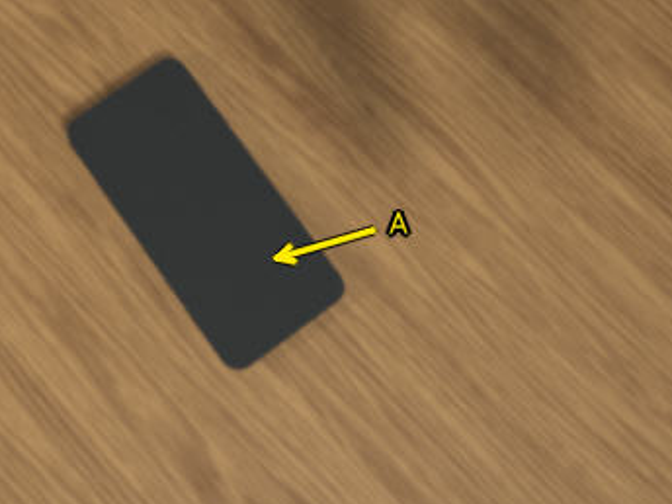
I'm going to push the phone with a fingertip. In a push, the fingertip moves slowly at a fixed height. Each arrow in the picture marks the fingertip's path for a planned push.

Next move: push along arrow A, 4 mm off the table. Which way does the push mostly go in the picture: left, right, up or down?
left

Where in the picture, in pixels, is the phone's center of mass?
[202, 209]

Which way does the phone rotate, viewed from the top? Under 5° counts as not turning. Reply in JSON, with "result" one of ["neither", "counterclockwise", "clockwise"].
{"result": "clockwise"}
